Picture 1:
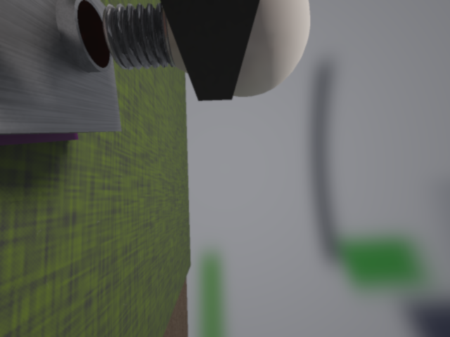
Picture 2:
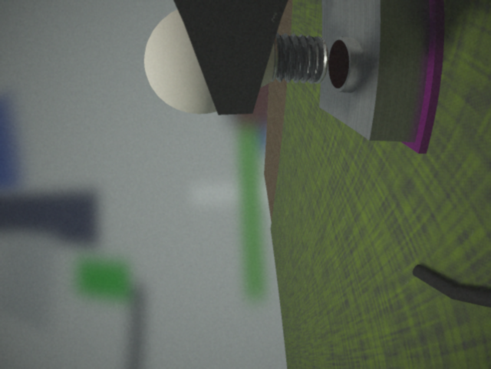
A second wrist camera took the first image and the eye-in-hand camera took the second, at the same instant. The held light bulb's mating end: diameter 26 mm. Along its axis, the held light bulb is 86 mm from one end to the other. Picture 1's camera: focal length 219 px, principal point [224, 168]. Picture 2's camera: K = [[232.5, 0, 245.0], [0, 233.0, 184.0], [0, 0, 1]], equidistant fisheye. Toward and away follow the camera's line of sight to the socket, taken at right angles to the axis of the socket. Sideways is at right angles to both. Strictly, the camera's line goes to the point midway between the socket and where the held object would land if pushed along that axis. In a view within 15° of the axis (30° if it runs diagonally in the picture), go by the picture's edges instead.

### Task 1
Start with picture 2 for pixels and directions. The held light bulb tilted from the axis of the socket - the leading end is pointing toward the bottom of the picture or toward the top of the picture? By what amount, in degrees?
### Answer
down, 1°
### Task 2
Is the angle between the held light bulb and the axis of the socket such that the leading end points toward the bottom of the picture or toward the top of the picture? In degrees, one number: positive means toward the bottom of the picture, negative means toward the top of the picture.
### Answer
1
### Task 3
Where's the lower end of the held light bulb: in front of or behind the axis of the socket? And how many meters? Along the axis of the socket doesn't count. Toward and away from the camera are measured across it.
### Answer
behind, 0.0019 m
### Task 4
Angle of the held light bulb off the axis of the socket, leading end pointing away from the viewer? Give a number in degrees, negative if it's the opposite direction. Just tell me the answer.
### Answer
1
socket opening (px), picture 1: [95, 36]
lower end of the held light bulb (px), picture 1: [116, 39]
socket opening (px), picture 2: [337, 64]
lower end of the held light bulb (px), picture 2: [319, 60]
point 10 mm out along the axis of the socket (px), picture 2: [319, 62]
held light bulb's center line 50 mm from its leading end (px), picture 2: [220, 57]
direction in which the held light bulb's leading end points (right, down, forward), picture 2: [1.00, -0.04, 0.05]
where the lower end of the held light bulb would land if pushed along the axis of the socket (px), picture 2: [336, 62]
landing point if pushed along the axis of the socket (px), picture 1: [95, 40]
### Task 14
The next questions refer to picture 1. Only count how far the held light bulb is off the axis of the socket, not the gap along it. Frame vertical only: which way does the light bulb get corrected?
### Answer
Toward the top
